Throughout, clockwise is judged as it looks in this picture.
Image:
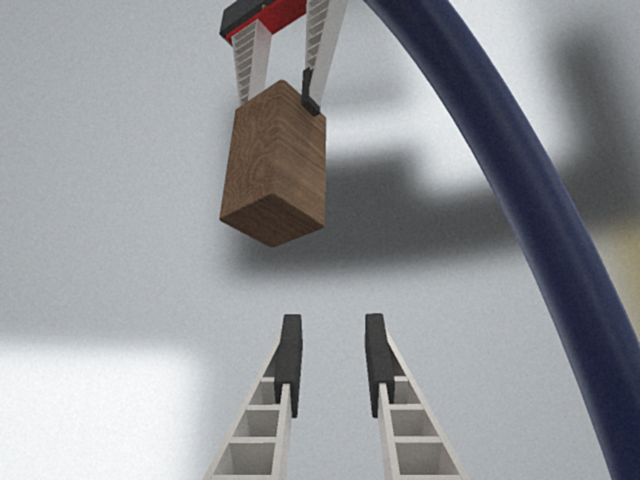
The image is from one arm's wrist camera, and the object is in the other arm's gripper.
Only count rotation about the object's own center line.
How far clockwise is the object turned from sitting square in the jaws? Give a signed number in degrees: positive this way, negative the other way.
-4

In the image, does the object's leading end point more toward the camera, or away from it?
toward
